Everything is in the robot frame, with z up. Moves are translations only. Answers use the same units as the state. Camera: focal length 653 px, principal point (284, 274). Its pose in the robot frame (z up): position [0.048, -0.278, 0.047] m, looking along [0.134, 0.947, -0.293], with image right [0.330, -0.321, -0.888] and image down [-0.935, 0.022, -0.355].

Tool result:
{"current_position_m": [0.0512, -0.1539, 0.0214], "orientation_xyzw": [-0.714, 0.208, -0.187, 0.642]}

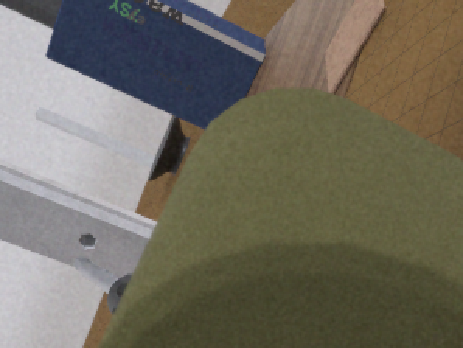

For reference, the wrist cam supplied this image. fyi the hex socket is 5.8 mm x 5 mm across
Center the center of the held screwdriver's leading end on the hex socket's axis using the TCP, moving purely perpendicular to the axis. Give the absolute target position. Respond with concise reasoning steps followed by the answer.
Now at [0.0512, -0.1539, 0.0214]
Move by [0.0025, -0.0016, 0.0007]
x: 0.0512 + 0.0025 = 0.0537
y: -0.1539 - 0.0016 = -0.1555
z: 0.0214 + 0.0007 = 0.0221
=> [0.0537, -0.1555, 0.0221]
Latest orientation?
[-0.714, 0.208, -0.187, 0.642]
